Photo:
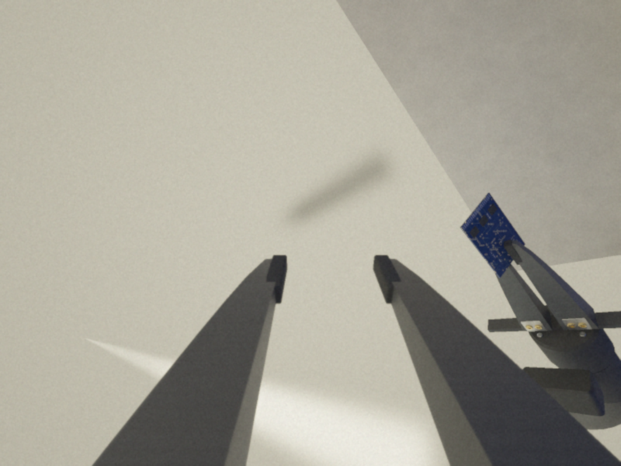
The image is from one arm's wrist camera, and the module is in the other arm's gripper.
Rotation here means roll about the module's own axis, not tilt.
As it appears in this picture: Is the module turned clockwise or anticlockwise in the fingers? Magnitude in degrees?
Clockwise, 30 degrees

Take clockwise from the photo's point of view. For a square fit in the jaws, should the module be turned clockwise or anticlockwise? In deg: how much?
Anticlockwise, 30 degrees

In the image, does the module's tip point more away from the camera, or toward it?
Toward

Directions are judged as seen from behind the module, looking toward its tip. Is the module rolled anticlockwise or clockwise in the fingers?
Anticlockwise
